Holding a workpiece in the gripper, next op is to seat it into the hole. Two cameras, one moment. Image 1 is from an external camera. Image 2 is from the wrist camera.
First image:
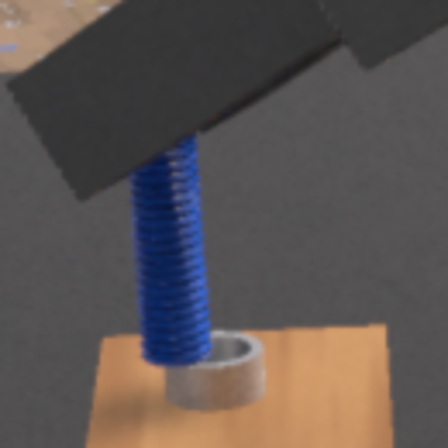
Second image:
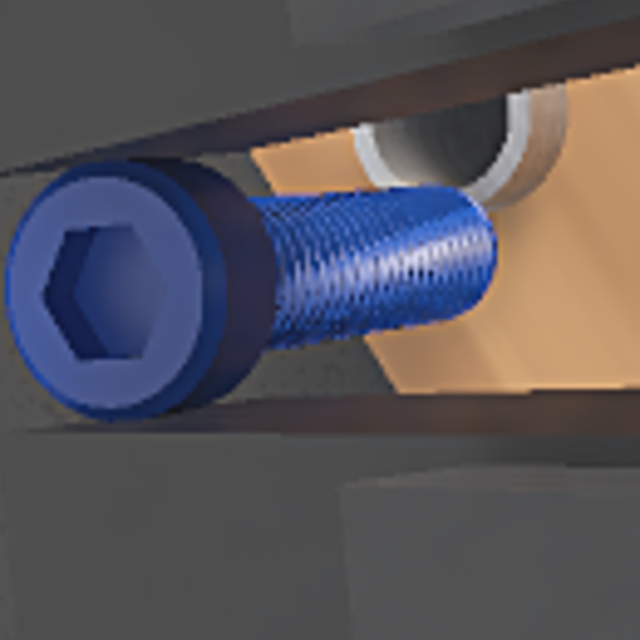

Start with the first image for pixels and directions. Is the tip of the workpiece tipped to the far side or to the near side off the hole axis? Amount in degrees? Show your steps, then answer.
Tip at (176, 355)
20 mm back along its center line: (163, 183)
If it were straight, that would be at (163, 183)
The difference has a component of 0.0 px to the far side
At about 2.82 px/mm, that's 0.0 / 2.82 = 0.0 mm
Its back end leans asin(0.0 / 20) = 0° that way
Final answer: 0°
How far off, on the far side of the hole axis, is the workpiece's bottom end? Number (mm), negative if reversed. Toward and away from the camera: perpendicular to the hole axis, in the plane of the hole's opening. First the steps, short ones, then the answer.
The first image: tip at (176, 355), hole at (212, 349)
The second image: tip at (437, 253), hole at (439, 116)
Let g be the gap along the axis, d the offset away from the first image's camera, and s the offset to the right in the first image
s ≈ -4.0 mm
In the first image it looks -0.5 mm out along the axis: 0.94 g + 0.35 d = -0.5
In the second image it looks 7.7 mm across the axis (down is positive): -0.79 d - 0.61 s = 7.7
Solving: g = 1.9 mm, d = -6.7 mm
Final answer: -6.7
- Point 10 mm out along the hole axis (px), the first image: (206, 264)
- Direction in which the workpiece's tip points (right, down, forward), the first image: [0.09, 0.96, 0.25]
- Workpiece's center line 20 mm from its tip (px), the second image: (265, 273)
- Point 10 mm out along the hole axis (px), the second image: (358, 119)
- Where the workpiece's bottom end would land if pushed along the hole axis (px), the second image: (451, 251)
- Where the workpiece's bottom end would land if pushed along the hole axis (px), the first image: (177, 372)
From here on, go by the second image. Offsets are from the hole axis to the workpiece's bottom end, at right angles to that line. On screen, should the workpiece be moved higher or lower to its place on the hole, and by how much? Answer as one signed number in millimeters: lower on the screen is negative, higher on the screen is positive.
+7.7 mm
